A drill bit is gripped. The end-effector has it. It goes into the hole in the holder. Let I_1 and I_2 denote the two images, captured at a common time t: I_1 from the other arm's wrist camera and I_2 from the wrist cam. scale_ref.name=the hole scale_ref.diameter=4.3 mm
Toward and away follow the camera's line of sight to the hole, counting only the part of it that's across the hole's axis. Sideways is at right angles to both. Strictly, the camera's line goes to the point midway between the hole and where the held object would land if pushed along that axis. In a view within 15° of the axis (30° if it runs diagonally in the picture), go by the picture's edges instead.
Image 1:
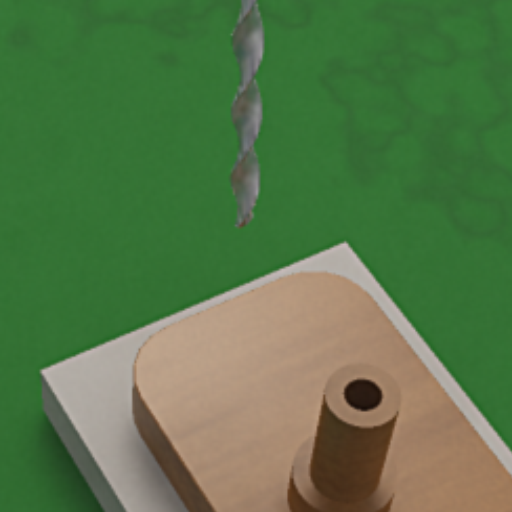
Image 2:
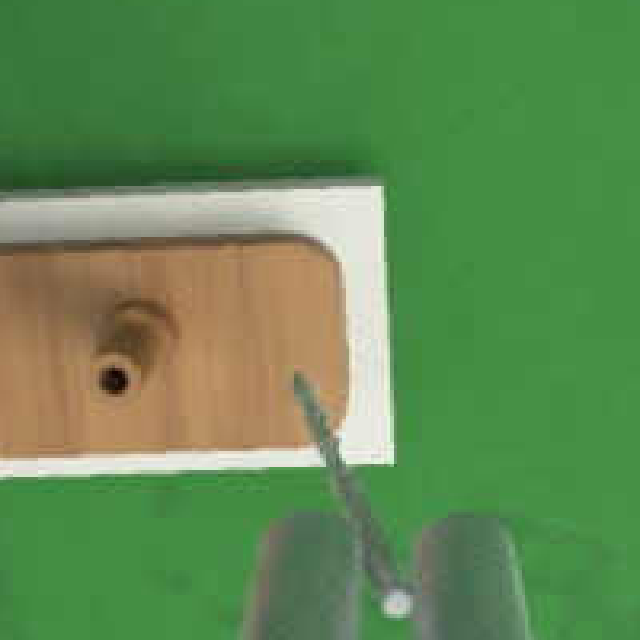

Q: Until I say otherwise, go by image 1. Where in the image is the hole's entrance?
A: [363, 394]

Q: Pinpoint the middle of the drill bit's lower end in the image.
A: [244, 219]

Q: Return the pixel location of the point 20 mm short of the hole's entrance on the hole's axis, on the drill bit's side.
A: [390, 280]

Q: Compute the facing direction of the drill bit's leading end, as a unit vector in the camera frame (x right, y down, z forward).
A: [0.02, 0.75, 0.66]

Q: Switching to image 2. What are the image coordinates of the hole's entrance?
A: [113, 381]

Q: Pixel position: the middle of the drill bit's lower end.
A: [301, 381]

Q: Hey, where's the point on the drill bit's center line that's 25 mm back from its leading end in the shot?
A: [334, 455]

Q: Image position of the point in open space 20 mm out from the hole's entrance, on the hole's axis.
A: [81, 431]

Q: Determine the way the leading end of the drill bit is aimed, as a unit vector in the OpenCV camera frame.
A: [-0.23, -0.40, 0.89]

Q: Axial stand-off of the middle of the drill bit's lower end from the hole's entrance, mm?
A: 1 mm

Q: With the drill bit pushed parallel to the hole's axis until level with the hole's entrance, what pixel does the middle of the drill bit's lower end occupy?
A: [302, 380]

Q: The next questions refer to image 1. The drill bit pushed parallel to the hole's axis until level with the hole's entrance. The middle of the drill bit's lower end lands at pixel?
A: [243, 222]

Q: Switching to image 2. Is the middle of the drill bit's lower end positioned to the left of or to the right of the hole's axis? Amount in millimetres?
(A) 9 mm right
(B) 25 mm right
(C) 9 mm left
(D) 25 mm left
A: B

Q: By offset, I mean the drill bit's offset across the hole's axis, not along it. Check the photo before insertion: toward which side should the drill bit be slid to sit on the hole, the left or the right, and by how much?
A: The left, 25 mm

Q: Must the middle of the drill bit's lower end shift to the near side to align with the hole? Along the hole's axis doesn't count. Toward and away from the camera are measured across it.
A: no

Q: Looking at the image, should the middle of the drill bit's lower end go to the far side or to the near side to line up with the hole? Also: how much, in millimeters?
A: 11 mm to the far side
